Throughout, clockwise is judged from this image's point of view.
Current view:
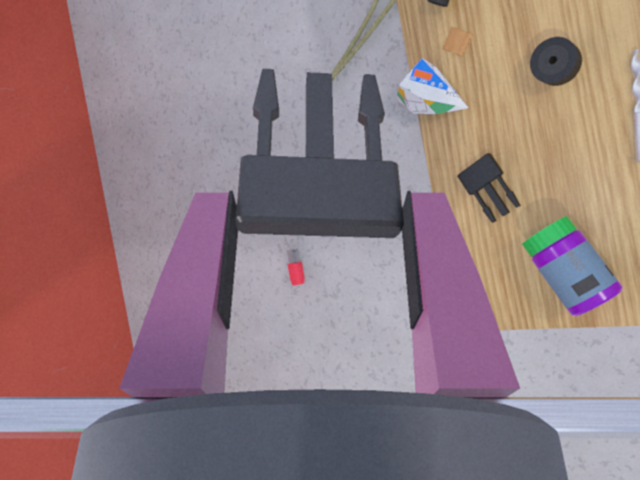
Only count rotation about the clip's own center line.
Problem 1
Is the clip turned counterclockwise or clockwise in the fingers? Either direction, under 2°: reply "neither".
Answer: Clockwise
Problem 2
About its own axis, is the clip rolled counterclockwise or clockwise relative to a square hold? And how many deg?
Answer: Clockwise, 5°
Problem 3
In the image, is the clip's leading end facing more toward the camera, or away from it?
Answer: Away
